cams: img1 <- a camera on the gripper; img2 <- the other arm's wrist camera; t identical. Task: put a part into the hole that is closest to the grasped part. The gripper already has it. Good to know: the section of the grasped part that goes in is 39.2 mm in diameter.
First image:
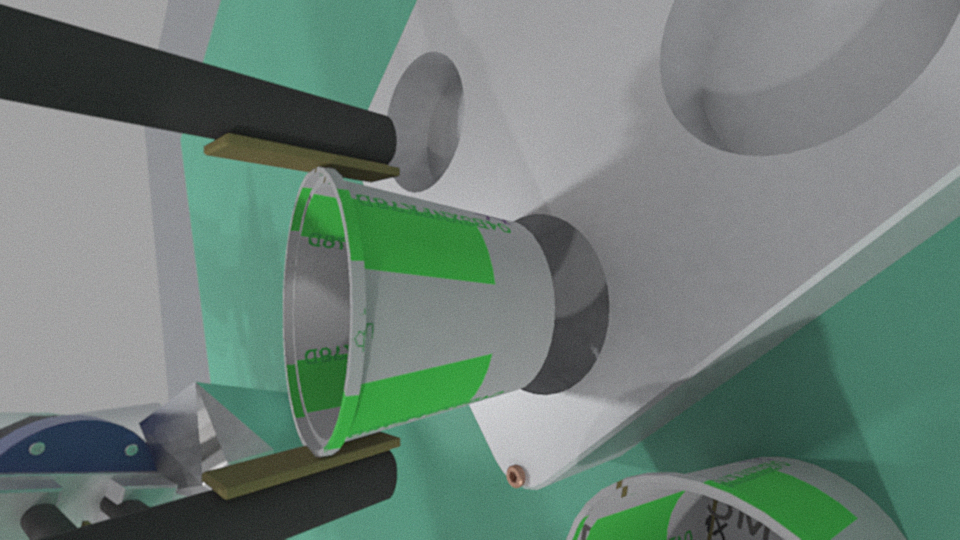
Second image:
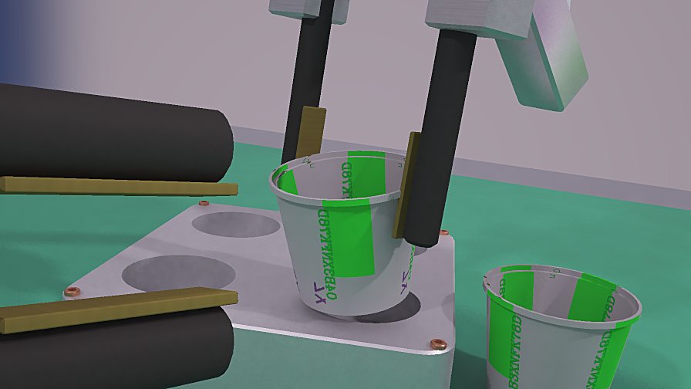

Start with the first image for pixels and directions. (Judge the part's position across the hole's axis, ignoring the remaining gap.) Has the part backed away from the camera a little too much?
Yes
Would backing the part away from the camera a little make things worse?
Yes
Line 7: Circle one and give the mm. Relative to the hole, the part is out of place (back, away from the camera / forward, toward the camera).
Back, away from the camera, 5.3 mm
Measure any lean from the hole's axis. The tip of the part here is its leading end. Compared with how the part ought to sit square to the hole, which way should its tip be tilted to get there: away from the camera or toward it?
Away from the camera
